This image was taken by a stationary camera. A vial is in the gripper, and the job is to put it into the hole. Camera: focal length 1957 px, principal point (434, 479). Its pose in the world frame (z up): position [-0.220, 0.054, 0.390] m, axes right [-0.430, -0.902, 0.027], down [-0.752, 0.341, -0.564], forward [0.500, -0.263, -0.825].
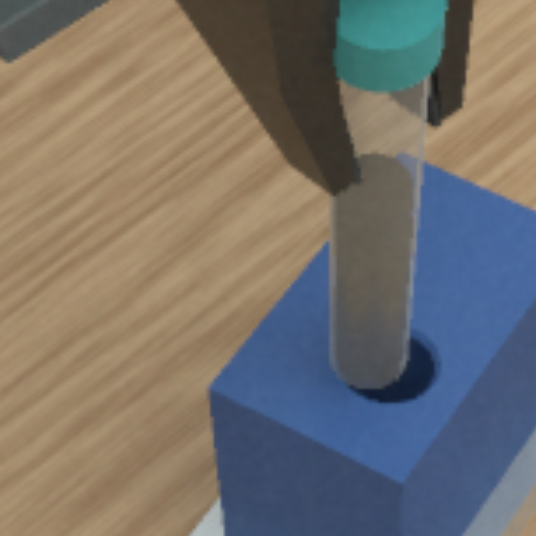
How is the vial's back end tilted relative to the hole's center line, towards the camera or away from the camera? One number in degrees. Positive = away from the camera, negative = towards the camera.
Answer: -10

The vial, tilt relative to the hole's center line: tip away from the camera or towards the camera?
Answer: Away

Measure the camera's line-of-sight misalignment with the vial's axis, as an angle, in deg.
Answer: 28°

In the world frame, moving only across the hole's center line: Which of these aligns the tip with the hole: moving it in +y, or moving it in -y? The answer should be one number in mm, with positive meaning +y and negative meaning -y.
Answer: -3.8

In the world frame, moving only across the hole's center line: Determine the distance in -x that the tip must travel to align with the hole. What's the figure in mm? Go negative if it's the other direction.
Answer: +2.4

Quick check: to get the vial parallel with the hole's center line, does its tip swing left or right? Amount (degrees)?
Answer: Right, 1°

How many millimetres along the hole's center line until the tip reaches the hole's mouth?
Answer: 1.4 mm

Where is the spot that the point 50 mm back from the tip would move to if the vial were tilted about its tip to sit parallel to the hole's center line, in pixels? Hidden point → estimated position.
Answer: (368, 187)

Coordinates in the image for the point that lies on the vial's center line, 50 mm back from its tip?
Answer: (373, 225)

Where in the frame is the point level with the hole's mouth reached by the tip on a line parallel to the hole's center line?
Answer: (368, 361)

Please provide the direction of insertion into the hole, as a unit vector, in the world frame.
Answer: [0.00, 0.00, -1.00]

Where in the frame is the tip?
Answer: (368, 357)

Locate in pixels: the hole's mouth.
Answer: (390, 363)

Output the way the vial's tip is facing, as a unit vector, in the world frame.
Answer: [0.16, -0.05, -0.99]

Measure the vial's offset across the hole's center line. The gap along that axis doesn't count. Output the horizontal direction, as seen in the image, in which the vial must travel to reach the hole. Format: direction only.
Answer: right

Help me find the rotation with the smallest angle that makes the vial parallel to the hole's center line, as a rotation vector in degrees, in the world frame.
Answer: [3, 9, 0]

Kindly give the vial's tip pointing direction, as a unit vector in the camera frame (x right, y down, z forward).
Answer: [-0.05, 0.41, 0.91]
